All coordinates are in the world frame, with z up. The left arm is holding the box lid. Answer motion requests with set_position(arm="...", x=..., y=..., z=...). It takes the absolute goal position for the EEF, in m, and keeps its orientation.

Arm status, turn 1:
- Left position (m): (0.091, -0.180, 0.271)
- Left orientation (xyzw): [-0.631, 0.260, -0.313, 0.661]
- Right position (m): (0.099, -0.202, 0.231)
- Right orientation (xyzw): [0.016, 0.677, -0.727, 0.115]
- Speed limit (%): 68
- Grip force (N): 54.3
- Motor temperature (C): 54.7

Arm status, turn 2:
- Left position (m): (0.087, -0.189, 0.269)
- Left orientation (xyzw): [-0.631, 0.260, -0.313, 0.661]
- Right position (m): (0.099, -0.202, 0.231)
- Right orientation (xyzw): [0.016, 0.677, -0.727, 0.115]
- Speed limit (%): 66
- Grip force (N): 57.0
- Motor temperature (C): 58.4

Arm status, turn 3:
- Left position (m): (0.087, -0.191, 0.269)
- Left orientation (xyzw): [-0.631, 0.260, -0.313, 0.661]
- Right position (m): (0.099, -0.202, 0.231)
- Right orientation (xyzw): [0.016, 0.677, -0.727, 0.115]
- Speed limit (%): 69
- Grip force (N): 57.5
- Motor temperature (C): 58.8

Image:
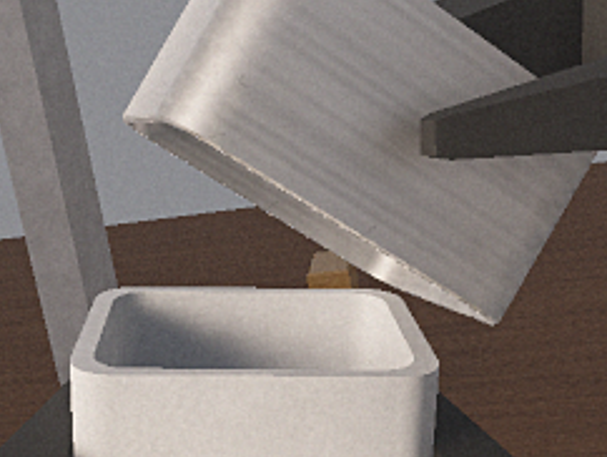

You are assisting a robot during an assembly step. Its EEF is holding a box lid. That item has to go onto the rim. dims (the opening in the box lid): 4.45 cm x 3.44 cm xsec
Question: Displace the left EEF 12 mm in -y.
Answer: set_position(arm="left", x=0.087, y=-0.203, z=0.269)
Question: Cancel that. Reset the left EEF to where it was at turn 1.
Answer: set_position(arm="left", x=0.091, y=-0.180, z=0.271)
